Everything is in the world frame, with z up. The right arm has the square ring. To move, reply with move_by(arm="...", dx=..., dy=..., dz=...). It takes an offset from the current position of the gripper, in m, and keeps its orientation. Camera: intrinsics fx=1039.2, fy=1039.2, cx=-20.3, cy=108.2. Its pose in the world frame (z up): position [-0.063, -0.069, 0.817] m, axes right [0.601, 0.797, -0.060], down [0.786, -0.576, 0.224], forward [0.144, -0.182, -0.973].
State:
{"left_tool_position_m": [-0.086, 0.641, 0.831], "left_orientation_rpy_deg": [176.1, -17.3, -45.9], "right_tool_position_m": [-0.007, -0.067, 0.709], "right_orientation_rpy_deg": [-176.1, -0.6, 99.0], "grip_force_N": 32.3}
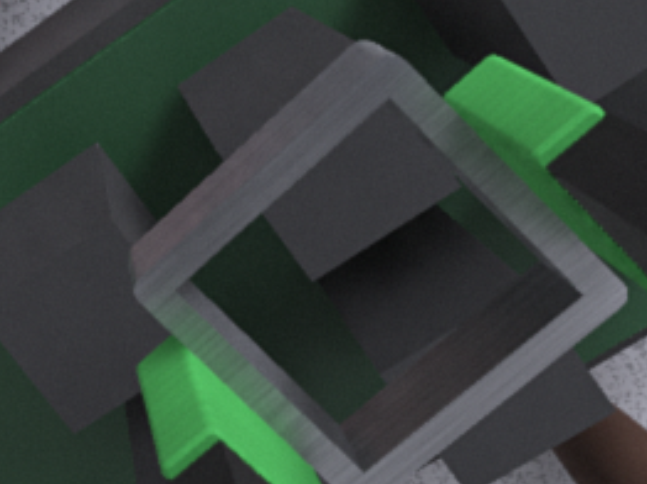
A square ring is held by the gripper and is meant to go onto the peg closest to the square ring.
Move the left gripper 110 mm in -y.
move_by(arm="left", dx=0.000, dy=-0.110, dz=0.000)
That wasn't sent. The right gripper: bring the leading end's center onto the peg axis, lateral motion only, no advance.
move_by(arm="right", dx=0.003, dy=0.007, dz=0.000)
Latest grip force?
32.3 N
